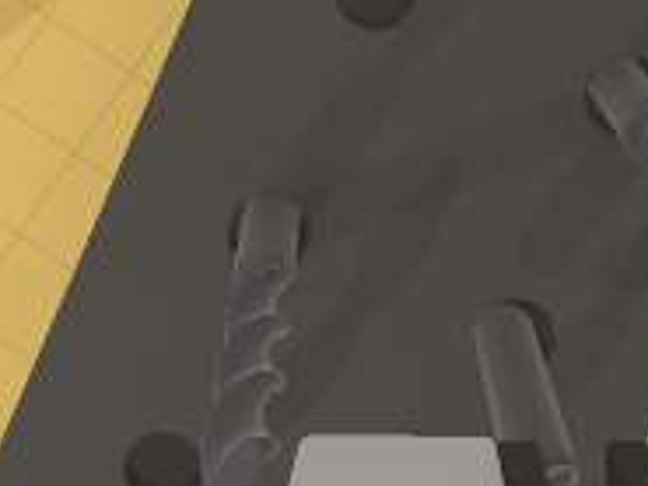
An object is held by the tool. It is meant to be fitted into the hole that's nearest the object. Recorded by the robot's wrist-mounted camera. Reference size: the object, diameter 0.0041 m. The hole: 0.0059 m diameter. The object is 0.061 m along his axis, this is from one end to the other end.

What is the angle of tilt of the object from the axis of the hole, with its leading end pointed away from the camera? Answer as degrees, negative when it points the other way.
0
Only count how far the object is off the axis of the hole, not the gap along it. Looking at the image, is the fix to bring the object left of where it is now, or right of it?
The fix is to bring it right.
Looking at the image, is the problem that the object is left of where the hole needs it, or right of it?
It's left of it.
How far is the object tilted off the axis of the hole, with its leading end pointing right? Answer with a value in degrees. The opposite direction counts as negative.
0
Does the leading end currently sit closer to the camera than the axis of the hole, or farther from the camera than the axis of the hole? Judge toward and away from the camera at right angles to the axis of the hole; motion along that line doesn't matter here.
closer
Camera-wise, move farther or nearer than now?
Farther
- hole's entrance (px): (515, 338)
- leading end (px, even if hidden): (503, 331)
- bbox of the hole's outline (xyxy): [475, 299, 556, 377]
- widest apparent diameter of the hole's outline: 81 px
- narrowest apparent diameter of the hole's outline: 78 px
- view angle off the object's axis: 18°
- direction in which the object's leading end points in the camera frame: [0.01, -0.11, 0.99]
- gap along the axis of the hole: 4.8 mm
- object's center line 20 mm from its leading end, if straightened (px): (530, 432)
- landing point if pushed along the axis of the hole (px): (497, 310)
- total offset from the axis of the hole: 2.5 mm
